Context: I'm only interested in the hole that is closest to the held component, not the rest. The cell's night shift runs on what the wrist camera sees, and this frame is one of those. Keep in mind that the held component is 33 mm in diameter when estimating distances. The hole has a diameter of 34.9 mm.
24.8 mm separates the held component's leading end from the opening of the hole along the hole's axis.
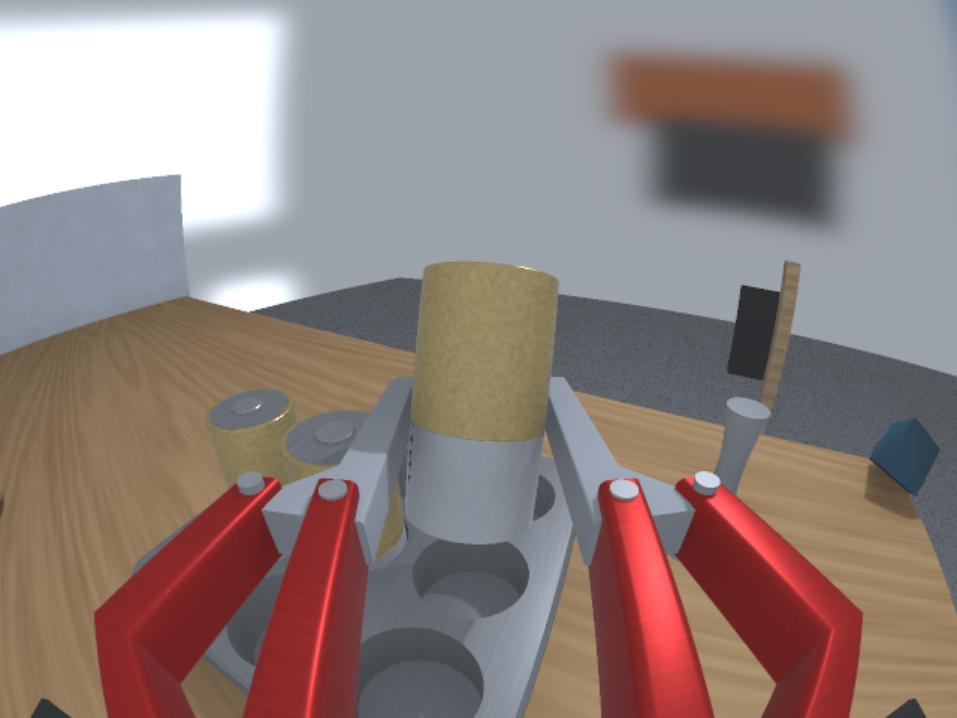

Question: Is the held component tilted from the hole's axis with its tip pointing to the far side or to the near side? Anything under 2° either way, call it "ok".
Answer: Near side
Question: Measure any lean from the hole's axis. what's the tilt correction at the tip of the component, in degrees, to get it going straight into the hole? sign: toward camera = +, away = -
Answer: -18°
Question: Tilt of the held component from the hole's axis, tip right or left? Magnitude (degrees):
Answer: Left, 6°
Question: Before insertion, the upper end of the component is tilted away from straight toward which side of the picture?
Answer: Right
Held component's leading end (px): (468, 514)
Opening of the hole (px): (470, 571)
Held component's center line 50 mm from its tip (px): (487, 320)
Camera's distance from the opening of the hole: 12.3 cm
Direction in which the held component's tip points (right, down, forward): [-0.09, 0.99, 0.04]
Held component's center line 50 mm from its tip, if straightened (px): (465, 326)
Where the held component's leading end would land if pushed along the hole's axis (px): (469, 573)
